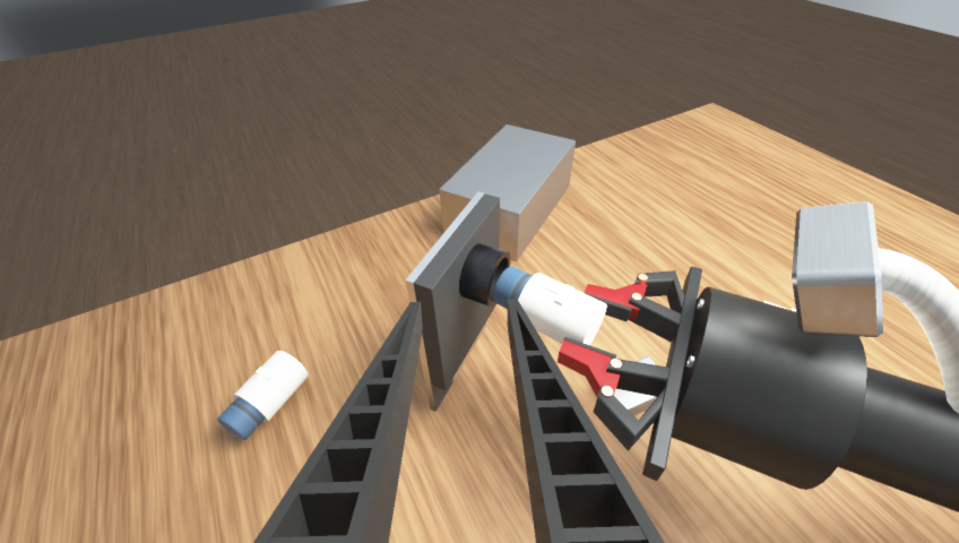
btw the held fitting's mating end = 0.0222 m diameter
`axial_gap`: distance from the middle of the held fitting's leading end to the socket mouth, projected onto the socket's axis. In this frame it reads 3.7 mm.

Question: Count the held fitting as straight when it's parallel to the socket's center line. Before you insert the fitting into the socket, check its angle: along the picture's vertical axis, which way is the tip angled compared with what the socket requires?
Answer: Up

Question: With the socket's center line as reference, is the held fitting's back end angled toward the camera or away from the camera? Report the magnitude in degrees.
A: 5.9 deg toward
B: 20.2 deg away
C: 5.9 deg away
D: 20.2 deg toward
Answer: A

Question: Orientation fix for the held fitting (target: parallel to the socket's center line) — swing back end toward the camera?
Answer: no

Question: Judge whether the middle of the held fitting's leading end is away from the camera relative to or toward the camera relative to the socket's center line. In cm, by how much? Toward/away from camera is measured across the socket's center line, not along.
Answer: Can't tell exactly from this view: somewhere between 0.60 cm toward and 0.40 cm away. A closer look or another angle would help.

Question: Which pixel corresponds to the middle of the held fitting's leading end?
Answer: (503, 284)

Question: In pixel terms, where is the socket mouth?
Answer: (499, 279)

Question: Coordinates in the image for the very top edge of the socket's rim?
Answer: (506, 257)

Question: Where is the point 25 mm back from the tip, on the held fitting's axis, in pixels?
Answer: (544, 304)

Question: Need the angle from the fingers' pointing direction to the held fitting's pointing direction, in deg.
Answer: 9.7 deg

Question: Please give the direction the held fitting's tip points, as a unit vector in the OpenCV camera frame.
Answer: [-0.81, -0.40, 0.42]

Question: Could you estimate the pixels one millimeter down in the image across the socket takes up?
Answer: 1.8

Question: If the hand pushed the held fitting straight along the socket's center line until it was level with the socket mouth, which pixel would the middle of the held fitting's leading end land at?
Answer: (497, 282)

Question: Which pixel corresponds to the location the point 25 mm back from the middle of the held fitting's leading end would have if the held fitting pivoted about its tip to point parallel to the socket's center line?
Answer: (547, 298)
